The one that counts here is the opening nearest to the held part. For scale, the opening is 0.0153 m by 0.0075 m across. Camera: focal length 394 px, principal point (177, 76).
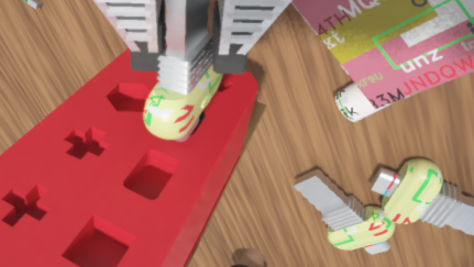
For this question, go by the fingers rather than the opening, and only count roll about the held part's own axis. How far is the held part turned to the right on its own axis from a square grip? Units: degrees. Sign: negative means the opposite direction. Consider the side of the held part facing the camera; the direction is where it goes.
-23.8
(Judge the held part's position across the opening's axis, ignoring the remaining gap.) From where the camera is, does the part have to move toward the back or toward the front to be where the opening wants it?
back
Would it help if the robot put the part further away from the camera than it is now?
Yes
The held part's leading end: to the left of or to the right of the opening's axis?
left
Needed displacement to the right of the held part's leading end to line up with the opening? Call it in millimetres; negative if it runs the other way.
1.0
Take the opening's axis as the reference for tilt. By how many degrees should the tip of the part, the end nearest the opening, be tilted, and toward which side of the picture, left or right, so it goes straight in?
4.9° to the left
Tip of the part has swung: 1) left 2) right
2
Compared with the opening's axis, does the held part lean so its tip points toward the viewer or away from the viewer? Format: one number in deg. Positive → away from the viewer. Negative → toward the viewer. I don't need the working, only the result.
-1.8
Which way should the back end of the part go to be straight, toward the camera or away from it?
Toward the camera, by 1.8°.
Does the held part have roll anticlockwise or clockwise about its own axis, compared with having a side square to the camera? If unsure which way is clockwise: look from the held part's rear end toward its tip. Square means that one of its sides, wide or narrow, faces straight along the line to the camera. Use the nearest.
clockwise
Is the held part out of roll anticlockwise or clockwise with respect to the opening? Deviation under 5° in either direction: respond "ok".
ok
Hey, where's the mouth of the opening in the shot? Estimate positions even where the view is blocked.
(189, 121)
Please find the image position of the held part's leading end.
(185, 128)
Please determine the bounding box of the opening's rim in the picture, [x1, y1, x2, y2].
[172, 106, 205, 136]
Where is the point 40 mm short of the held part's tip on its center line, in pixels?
(188, 12)
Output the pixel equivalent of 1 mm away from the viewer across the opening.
2.1
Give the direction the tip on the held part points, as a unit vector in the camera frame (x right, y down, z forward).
[-0.01, 0.82, 0.57]
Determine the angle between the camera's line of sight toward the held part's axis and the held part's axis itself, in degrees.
47.9°
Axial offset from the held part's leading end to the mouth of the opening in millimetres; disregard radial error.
2.0 mm
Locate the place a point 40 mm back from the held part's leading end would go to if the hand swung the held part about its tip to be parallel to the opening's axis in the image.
(201, 16)
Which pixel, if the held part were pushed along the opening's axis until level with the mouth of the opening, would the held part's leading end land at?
(184, 132)
